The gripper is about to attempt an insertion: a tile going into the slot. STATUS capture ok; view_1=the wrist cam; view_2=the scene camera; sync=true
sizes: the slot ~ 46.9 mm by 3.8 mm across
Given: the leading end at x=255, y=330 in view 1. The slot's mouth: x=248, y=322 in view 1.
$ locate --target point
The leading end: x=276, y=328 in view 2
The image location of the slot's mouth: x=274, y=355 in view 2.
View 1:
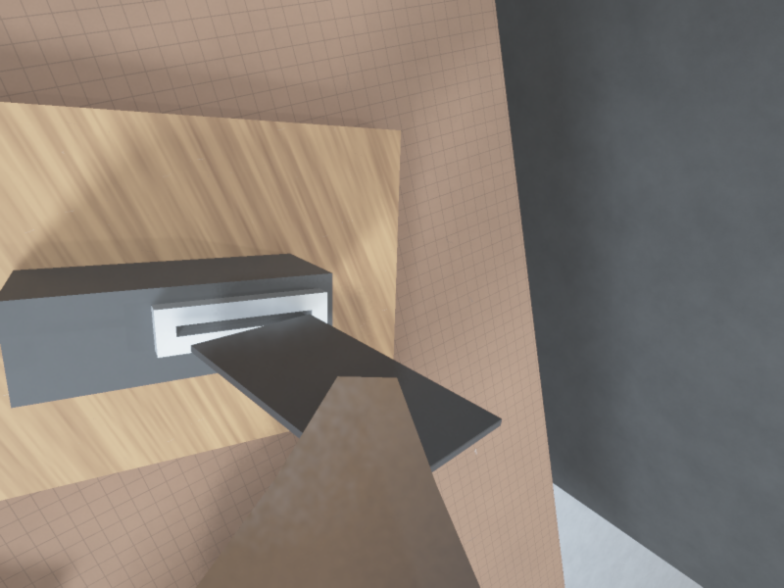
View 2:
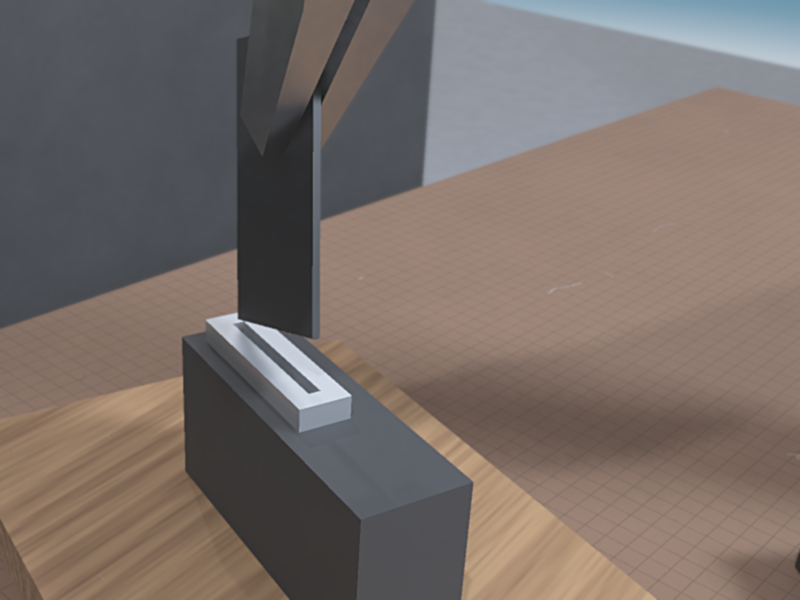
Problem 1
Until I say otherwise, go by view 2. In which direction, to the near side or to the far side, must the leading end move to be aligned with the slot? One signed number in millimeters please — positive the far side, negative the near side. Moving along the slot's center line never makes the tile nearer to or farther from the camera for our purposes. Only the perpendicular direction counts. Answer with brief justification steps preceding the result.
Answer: View 2: leading end at x=276, y=328, slot at x=274, y=355
View 1: leading end at x=255, y=330, slot at x=248, y=322
Let g be the gap along the axis, d the offset away from view 2's camera, and s the offset to the right in view 2
s ≈ 0.4 mm
In view 2 it looks 7.6 mm out along the axis: 0.88 g + 0.47 d = 7.6
In view 1 it looks 3.5 mm out along the axis: 0.38 g + 0.85 d + 0.36 s = 3.5
Solving: g = 8.6 mm, d = 0.1 mm
Answer: -0.1
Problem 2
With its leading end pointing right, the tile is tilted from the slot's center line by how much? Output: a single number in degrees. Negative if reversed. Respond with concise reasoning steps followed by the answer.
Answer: Leading end at x=276, y=328
30 mm back along its center line: x=276, y=222
If it were straight, that would be at x=277, y=229
The difference has a component of 1.5 px left
At about 3.67 px/mm, that's 1.5 / 3.67 = 0.4 mm
Its tail end leans asin(0.4 / 30) = 1° that way, so its leading end points right
Answer: 1
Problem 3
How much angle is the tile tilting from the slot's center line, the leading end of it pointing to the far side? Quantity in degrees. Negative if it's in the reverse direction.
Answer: -19
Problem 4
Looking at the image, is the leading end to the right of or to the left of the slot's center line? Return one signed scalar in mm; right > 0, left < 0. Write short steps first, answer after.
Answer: Leading end at x=276, y=328, slot at x=274, y=355
Gap along the axis ≈ 8.4 mm
Pushed straight in, it lands at x=275, y=355
Its miss has a component of 1.3 px right
Scale that way ≈ 3.53 px/mm
Offset = 1.3 / 3.53 = 0.4 mm
Answer: 0.4
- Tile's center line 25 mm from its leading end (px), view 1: x=301, y=360
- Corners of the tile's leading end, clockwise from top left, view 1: x=190, y=344, x=309, y=313, x=309, y=319, x=190, y=351
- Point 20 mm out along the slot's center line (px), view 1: x=265, y=339
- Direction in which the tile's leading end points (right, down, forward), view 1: [-0.72, -0.32, 0.61]
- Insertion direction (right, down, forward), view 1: [-0.50, -0.22, 0.83]
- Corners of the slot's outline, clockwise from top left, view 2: x=232, y=323, x=244, y=321, x=320, y=390, x=308, y=394
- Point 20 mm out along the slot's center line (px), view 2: x=275, y=291
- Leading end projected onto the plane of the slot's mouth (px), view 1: x=248, y=323
